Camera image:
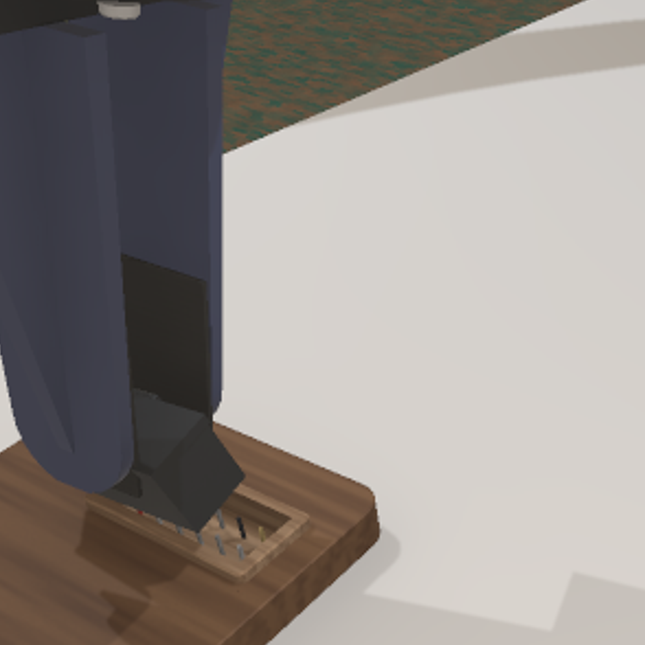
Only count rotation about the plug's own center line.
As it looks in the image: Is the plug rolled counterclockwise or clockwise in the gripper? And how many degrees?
Clockwise, 13 degrees

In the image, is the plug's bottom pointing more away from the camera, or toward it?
Away
